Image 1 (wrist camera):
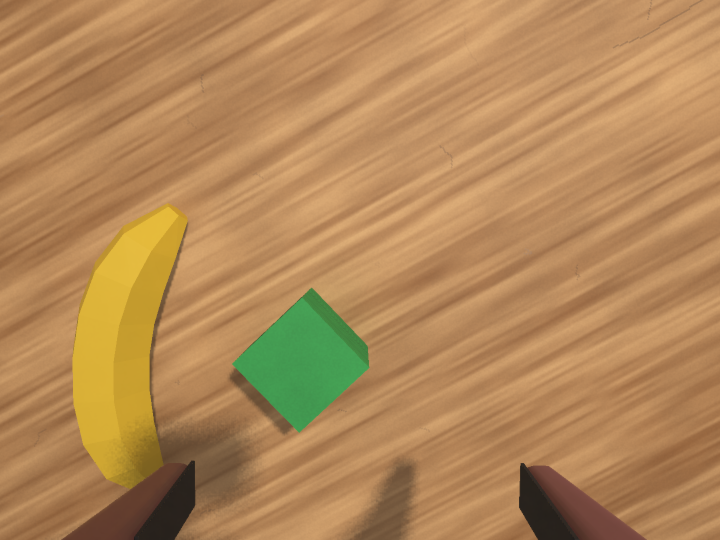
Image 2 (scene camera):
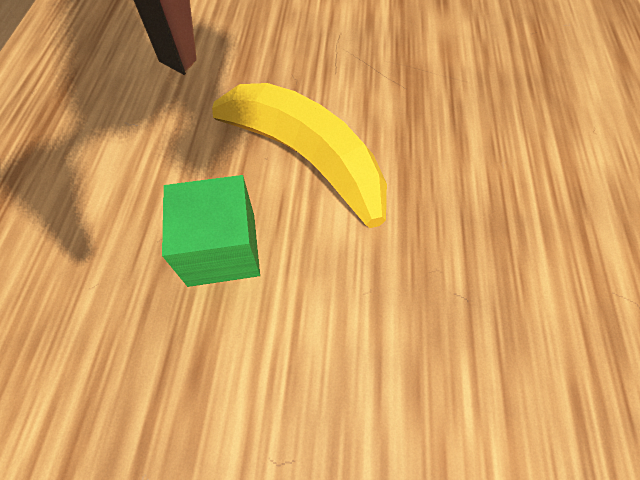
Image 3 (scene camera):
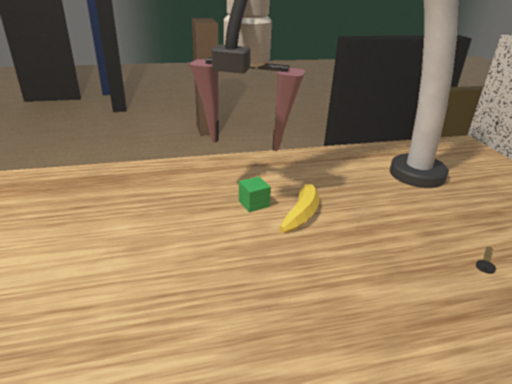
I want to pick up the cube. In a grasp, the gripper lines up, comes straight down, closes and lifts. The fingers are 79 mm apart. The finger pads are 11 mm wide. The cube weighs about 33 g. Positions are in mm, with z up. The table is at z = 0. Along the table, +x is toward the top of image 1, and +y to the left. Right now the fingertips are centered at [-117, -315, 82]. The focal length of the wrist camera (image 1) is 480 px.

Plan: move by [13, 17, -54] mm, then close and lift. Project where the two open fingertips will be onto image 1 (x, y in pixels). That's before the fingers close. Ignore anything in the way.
[199, 368] and [421, 370]

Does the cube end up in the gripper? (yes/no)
yes

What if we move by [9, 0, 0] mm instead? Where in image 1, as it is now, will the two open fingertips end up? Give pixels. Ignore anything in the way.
[194, 445] and [519, 447]
